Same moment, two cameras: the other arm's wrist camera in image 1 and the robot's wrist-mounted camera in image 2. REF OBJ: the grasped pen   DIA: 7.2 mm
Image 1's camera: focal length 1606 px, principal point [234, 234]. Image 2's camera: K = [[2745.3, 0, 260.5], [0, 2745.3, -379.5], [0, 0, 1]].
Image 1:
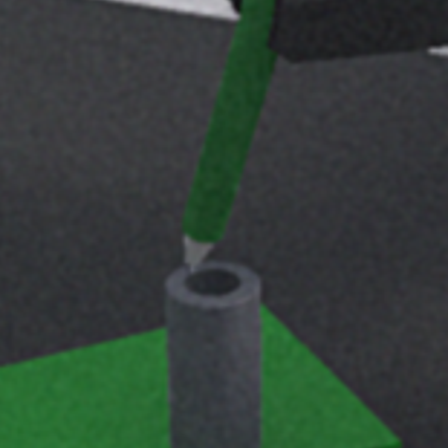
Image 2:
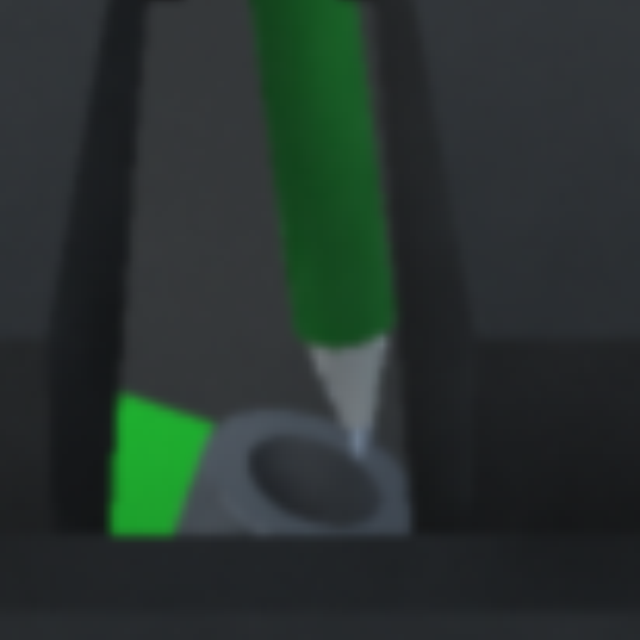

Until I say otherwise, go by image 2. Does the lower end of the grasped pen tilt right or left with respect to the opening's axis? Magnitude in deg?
right, 23 degrees
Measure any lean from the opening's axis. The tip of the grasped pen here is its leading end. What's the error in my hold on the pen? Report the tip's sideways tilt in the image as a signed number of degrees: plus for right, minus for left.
23°
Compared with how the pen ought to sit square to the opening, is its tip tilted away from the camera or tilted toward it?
Away from the camera
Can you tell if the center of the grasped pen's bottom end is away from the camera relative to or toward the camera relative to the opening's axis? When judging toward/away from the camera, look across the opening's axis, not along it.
away
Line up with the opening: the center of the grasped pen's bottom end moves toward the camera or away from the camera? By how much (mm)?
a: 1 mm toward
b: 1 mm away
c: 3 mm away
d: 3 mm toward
d
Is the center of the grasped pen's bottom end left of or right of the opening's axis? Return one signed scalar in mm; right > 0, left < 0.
2
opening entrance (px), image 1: [212, 282]
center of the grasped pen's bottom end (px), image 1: [190, 271]
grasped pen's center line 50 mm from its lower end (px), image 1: [254, 51]
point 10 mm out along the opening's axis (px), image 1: [211, 229]
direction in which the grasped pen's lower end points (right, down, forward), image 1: [-0.21, 0.67, 0.71]
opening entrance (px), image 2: [314, 480]
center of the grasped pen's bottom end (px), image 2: [361, 452]
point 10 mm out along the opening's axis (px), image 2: [356, 363]
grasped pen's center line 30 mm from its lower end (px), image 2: [313, 81]
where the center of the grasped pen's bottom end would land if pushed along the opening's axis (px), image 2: [355, 469]
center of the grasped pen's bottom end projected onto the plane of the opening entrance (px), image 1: [190, 279]
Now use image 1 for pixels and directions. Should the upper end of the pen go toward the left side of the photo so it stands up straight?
Yes
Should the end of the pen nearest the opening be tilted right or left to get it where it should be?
right
